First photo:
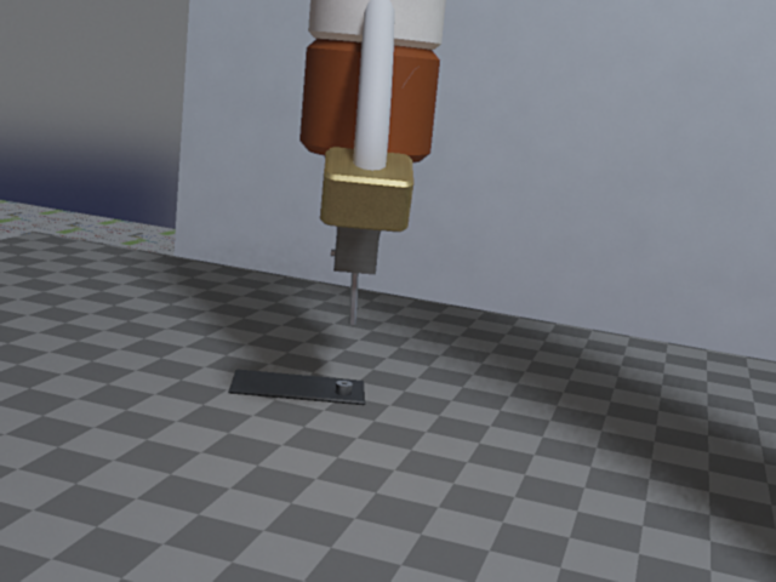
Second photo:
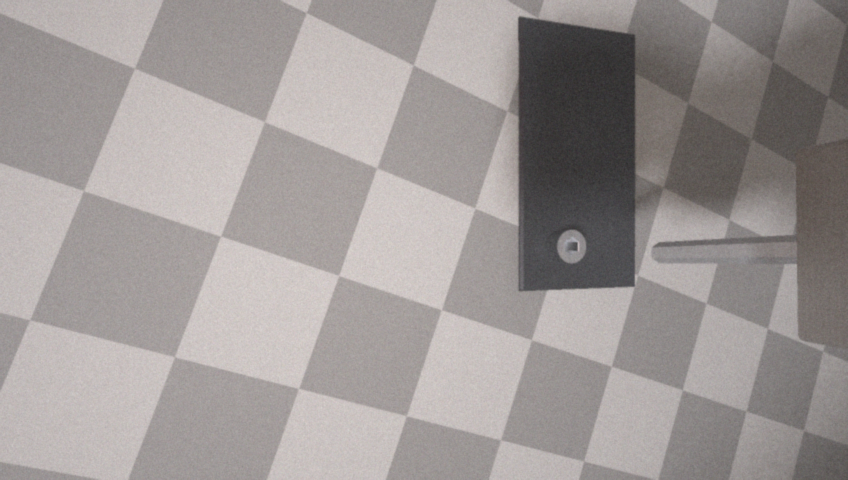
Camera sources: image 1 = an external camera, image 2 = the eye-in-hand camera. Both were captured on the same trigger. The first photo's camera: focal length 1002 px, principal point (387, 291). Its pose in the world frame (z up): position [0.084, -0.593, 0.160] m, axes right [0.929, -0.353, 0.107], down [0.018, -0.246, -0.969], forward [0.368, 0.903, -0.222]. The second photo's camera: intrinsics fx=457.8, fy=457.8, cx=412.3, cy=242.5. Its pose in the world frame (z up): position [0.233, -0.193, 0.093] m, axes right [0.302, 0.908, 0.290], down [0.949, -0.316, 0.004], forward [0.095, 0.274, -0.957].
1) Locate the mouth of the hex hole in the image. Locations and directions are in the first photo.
(344, 383)

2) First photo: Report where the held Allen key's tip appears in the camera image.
(352, 324)

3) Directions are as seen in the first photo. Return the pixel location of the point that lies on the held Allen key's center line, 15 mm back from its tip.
(353, 295)

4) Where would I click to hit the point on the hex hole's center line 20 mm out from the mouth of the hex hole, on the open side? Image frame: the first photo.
(348, 346)

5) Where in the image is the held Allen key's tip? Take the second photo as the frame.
(658, 252)

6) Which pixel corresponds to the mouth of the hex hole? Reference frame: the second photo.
(571, 246)

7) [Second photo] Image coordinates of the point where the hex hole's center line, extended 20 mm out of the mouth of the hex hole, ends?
(632, 247)

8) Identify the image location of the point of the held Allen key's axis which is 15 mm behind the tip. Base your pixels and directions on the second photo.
(742, 250)

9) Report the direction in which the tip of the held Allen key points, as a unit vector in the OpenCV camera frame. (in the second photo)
[-0.29, 0.04, 0.96]

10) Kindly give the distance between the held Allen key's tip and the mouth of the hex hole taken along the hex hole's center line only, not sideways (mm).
34 mm

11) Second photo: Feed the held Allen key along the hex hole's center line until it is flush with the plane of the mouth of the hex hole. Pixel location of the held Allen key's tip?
(546, 249)

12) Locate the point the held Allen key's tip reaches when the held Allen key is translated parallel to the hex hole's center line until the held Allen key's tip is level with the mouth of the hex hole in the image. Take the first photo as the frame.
(345, 387)

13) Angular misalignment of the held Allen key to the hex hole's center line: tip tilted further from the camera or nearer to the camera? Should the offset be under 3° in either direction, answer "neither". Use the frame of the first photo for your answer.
neither

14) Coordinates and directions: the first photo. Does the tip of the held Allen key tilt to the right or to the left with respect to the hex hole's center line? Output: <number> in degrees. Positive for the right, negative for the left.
+3

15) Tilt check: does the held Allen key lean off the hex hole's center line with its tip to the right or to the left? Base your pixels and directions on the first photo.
right

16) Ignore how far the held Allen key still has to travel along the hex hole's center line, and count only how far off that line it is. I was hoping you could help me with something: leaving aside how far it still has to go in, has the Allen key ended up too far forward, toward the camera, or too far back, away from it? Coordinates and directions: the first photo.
forward
